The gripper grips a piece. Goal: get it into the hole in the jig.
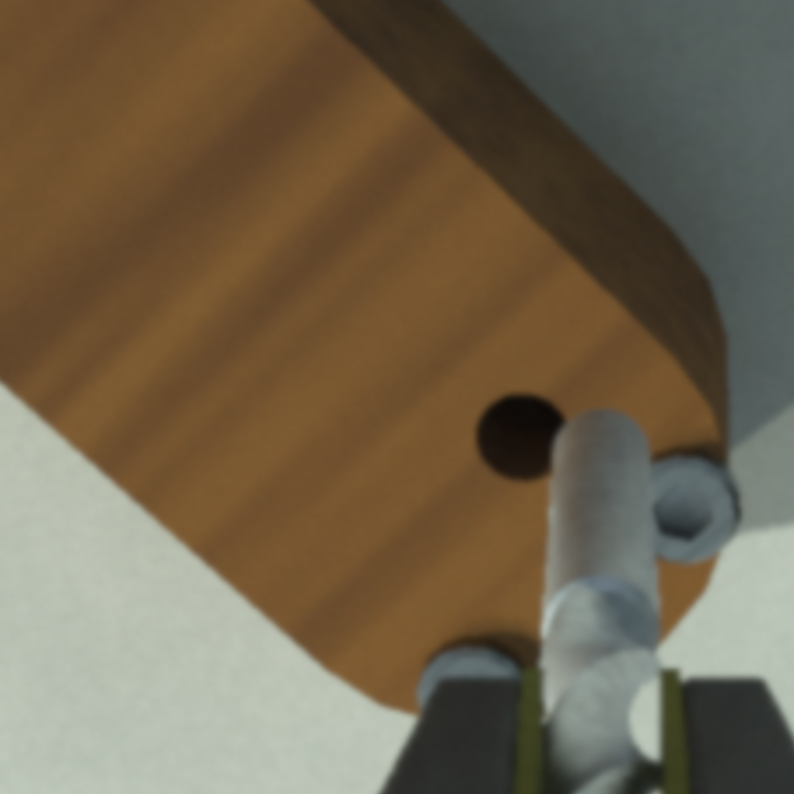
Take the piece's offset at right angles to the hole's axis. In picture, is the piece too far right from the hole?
Yes
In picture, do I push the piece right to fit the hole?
No
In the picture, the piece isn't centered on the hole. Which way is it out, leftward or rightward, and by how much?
Rightward, 4.3 mm
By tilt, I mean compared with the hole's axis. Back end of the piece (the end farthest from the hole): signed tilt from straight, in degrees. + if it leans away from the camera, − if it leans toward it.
-7°
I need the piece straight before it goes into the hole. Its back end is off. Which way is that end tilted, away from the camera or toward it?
Toward the camera.
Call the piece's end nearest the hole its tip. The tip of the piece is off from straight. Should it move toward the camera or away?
toward
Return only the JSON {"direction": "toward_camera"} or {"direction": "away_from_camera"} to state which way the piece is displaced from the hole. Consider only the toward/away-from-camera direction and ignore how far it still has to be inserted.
{"direction": "toward_camera"}
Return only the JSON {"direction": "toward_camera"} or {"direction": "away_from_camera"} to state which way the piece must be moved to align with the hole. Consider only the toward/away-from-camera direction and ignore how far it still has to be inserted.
{"direction": "away_from_camera"}
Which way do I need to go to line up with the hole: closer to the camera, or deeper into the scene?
Deeper into the scene.
